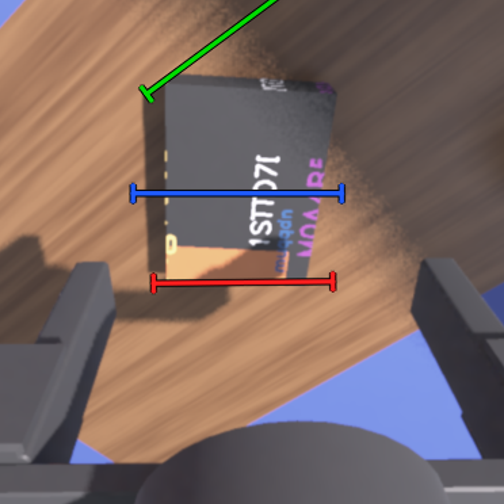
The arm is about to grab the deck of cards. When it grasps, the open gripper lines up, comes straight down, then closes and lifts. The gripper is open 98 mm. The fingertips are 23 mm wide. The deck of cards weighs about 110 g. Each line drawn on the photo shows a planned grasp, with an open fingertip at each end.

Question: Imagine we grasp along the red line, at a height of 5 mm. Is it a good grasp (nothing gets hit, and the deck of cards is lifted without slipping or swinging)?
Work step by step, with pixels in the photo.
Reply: Open fingertips: [153, 283] and [332, 281]
Way in: clear.
The fingers overlap it by 15 mm from their tips.
They meet a corner or a slope.
That's too steep for friction to hold.
Answer: No.
